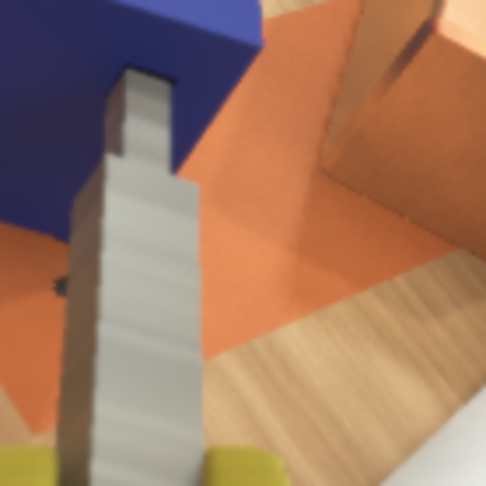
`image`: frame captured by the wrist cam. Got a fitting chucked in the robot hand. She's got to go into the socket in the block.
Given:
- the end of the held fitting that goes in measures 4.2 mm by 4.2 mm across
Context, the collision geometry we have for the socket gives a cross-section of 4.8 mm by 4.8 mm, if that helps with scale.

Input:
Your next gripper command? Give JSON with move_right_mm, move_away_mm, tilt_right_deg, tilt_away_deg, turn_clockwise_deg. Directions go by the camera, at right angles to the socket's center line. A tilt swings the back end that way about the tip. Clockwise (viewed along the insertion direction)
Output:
{"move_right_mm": 0.3, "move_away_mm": 0.1, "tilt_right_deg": 1, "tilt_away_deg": 0, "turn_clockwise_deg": -2}
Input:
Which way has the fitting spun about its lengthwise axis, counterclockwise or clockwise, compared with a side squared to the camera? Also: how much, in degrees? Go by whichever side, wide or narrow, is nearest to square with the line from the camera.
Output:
Clockwise, 24°
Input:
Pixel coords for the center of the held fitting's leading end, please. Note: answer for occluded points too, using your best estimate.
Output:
(138, 90)
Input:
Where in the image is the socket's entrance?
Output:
(141, 89)
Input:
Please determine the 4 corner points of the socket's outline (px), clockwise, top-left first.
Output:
(126, 64), (177, 80), (155, 114), (105, 99)
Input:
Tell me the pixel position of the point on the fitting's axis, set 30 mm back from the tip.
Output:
(130, 375)
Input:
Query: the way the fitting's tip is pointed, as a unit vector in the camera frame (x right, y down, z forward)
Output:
[0.01, -0.67, 0.74]
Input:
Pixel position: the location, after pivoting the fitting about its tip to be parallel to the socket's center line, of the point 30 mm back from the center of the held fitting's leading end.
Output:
(134, 374)
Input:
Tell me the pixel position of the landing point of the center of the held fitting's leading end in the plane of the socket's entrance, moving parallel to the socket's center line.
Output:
(138, 89)
